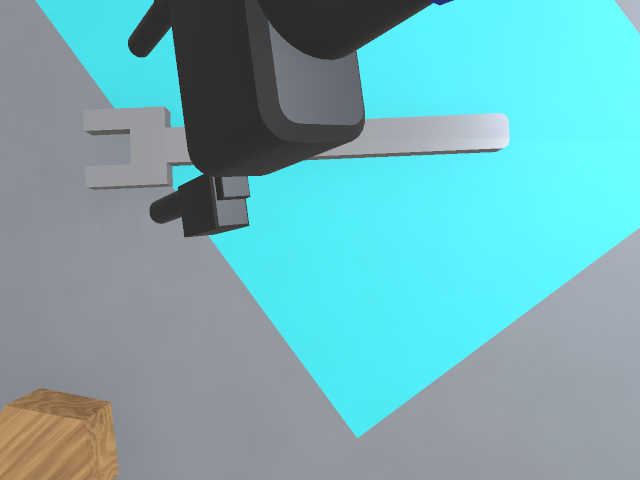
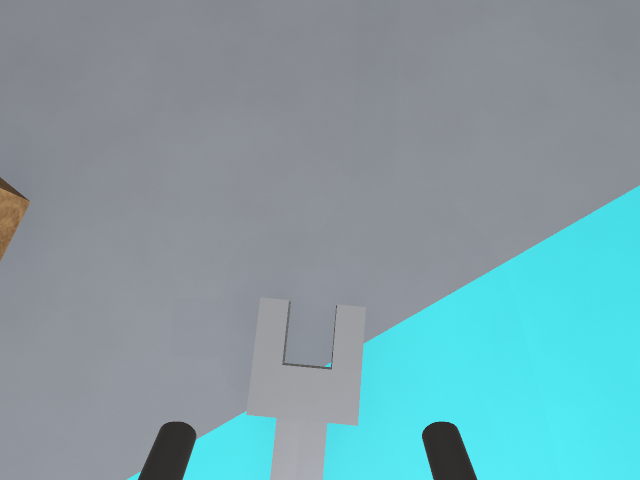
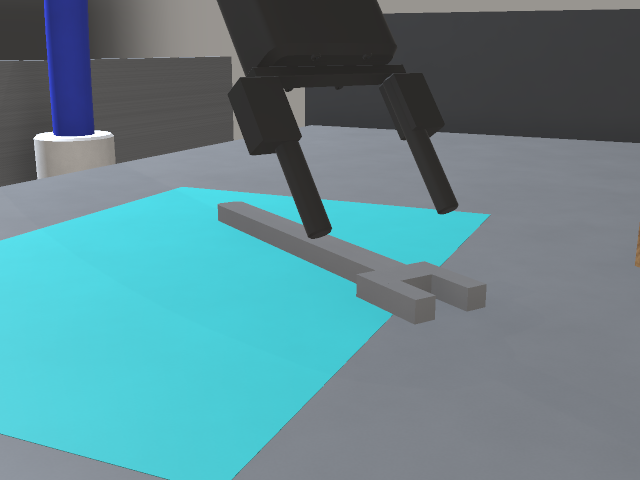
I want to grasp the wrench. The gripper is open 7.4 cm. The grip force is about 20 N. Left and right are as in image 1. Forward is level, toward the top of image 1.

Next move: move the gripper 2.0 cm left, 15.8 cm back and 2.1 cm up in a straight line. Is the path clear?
Yes
